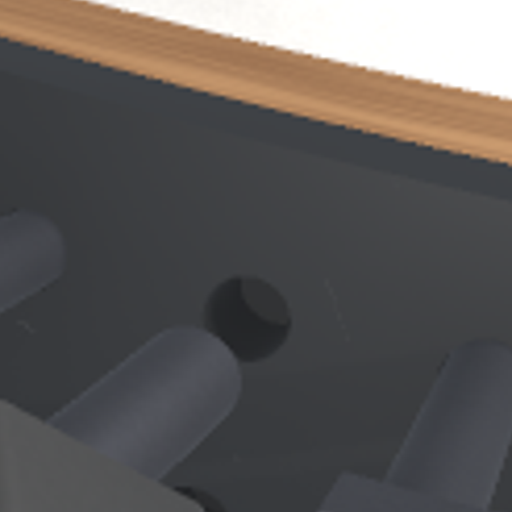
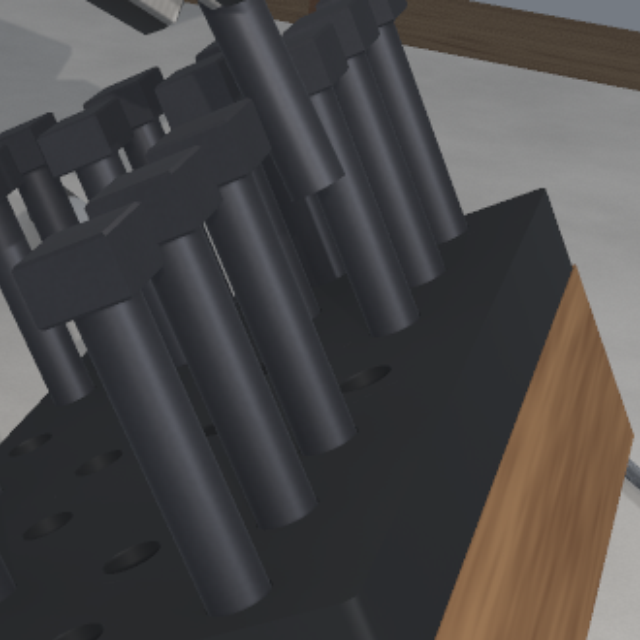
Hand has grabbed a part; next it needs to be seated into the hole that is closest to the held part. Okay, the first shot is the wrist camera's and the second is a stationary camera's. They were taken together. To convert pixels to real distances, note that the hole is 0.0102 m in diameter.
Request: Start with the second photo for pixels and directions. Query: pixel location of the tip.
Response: (319, 187)

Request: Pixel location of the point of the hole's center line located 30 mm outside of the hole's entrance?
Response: (300, 218)

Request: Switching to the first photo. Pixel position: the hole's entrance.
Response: (246, 319)

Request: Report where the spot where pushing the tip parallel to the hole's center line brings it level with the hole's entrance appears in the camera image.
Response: (290, 277)

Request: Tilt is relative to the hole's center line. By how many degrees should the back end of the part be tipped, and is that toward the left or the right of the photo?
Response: 5°, toward the right.

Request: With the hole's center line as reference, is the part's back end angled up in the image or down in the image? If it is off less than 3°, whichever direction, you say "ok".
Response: Down

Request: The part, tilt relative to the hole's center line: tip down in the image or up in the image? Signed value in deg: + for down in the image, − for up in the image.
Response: -4

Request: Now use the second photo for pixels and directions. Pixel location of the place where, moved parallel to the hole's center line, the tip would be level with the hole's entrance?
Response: (392, 376)

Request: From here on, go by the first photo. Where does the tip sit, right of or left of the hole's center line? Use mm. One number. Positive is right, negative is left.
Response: 4.9

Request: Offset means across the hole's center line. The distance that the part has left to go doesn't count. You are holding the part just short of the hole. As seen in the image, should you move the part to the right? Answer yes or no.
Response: No

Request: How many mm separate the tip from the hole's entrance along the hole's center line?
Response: 34.4 mm

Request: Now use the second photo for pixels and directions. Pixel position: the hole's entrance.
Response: (364, 378)

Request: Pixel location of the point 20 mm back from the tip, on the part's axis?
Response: (265, 73)

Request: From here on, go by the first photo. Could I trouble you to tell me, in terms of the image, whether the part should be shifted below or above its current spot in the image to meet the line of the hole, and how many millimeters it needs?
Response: Below, 5.3 mm

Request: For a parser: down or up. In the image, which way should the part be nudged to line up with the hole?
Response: down

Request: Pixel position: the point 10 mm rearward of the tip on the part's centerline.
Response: (140, 419)

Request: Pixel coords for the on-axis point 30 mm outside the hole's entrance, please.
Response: (153, 407)

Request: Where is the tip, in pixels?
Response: (190, 376)

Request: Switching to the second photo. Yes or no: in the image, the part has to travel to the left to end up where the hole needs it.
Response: Yes

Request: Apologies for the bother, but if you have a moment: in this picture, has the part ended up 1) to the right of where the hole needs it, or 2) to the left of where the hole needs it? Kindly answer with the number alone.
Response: 1

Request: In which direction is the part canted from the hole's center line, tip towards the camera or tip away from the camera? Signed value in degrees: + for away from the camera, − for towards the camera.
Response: -5

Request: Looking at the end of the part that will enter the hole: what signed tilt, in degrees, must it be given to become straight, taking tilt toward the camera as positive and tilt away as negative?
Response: -5°
